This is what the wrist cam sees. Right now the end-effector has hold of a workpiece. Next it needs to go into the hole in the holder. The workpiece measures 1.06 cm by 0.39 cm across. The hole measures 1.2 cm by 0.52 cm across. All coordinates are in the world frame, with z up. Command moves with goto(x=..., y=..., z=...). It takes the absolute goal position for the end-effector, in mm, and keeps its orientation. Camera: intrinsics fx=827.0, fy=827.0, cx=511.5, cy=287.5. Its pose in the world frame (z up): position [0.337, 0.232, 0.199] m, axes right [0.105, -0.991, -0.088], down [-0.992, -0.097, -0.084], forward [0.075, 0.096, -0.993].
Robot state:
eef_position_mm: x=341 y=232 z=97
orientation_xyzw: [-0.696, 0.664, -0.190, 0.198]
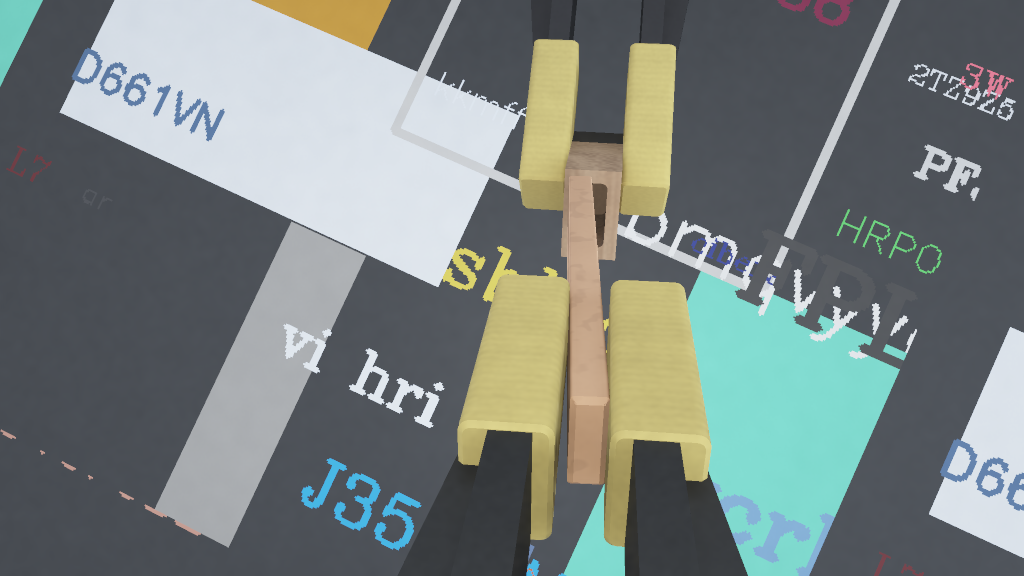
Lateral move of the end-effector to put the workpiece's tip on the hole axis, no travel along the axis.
goto(x=339, y=230, z=96)
